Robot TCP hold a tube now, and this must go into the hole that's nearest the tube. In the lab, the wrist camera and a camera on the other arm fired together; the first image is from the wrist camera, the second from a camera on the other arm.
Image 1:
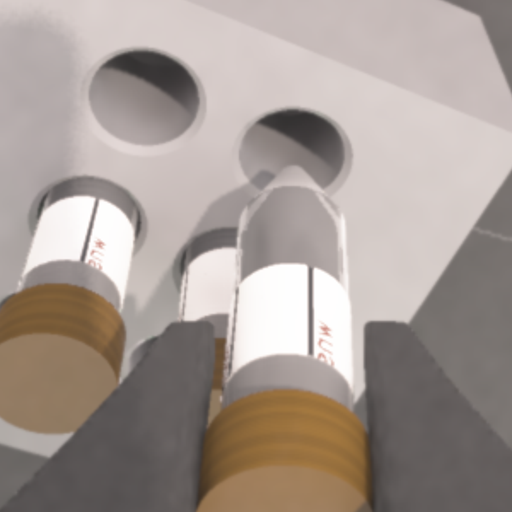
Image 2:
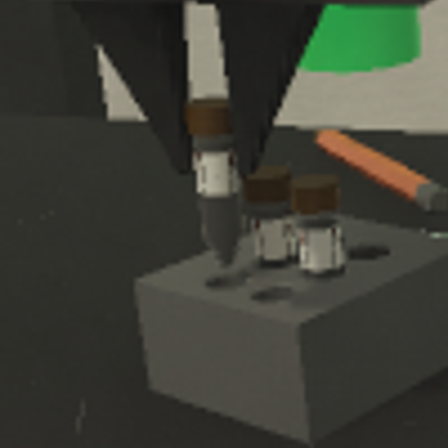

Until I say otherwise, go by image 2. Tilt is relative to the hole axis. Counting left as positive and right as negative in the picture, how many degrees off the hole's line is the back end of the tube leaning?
-2°

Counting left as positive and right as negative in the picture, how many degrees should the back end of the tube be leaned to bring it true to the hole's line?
2°

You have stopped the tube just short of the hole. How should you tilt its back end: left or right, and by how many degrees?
Left, 2°
